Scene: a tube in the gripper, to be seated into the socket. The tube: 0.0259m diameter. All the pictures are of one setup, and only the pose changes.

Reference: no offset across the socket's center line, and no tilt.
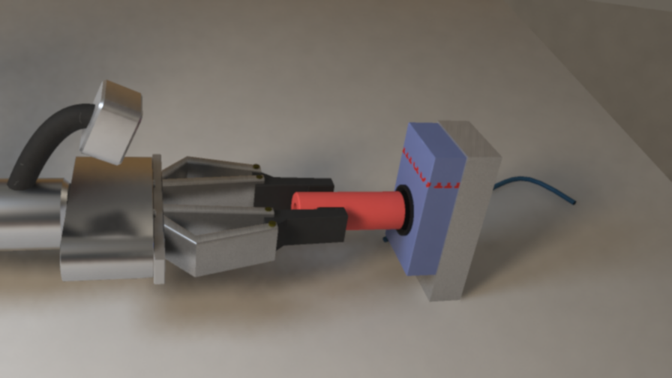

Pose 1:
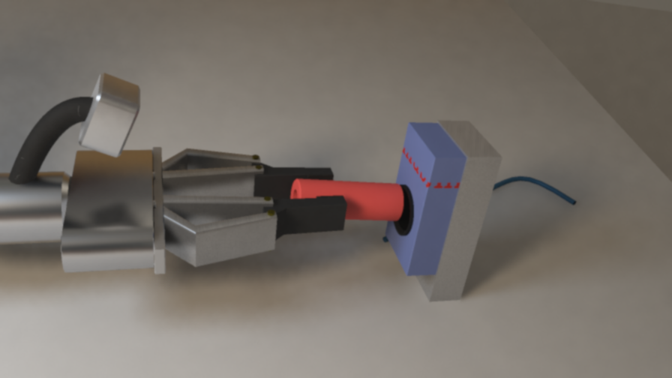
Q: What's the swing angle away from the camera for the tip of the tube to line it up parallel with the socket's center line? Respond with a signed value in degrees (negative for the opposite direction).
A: -2
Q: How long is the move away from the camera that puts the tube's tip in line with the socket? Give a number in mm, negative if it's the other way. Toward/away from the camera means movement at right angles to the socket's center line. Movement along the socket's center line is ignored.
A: -3.6
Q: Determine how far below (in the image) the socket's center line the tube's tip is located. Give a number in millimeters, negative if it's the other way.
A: -5.5

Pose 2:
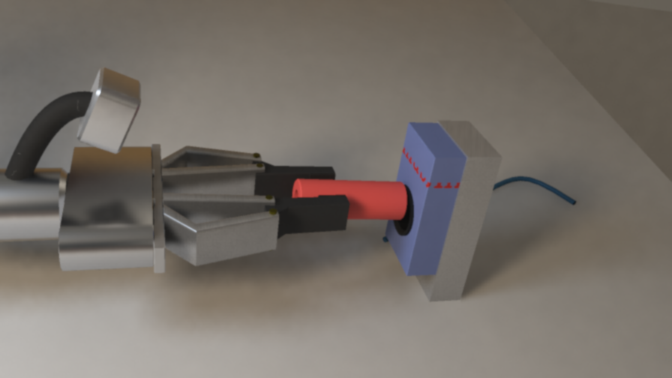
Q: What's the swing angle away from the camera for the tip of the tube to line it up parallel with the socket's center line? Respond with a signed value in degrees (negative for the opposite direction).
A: 0
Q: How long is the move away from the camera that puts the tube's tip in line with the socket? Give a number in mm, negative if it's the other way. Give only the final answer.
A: 4.3
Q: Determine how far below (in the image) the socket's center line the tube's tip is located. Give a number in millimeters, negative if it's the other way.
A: -6.5

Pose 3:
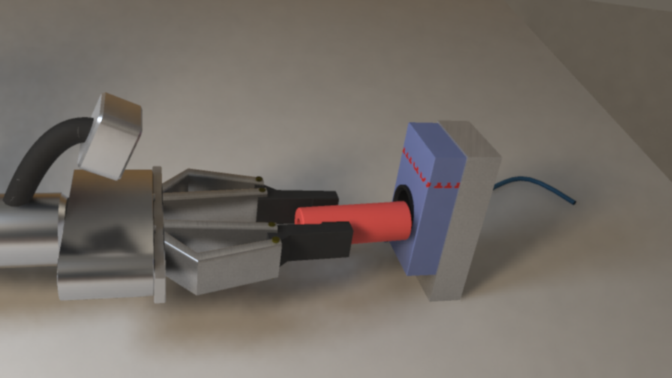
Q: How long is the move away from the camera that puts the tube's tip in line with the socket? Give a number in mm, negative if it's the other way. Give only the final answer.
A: 10.6
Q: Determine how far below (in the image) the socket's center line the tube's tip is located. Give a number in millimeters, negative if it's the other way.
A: 7.0

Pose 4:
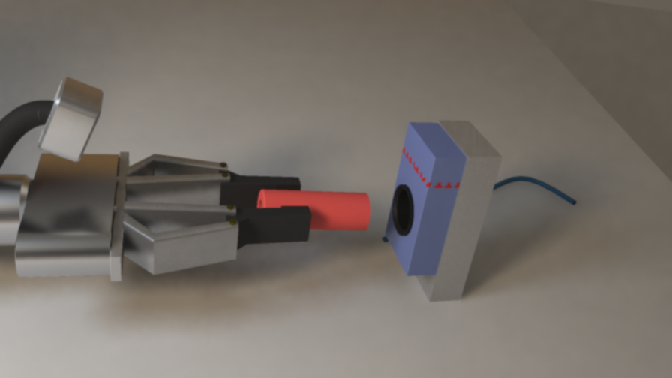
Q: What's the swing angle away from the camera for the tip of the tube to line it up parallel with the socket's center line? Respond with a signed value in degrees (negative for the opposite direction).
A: -1
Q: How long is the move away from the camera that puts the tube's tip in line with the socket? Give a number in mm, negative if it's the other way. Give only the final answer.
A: -5.8
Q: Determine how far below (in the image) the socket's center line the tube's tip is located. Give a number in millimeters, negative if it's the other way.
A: 0.7

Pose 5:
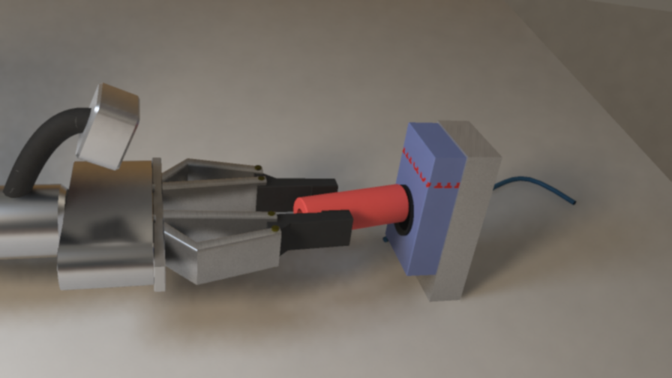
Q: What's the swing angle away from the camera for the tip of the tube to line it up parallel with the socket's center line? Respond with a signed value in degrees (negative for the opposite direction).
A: -8
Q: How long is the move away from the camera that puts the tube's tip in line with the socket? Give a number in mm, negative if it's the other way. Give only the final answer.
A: 3.7
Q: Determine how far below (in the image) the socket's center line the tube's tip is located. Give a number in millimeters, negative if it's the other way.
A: -5.1

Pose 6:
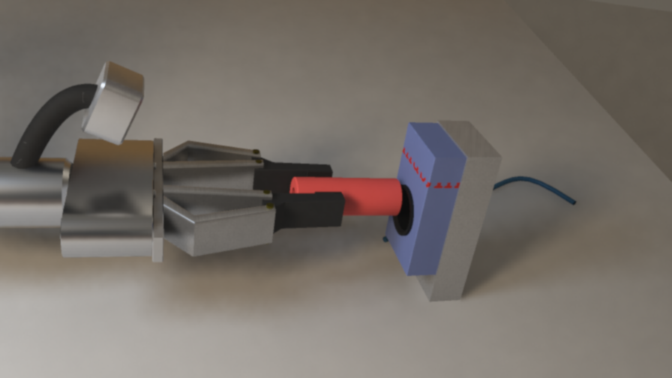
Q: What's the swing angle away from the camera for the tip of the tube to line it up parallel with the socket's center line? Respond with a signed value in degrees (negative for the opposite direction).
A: 0
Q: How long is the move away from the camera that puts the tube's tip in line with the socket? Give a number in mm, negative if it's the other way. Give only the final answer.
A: -5.2
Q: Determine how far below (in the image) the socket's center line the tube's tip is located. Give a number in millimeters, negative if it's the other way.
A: -9.1
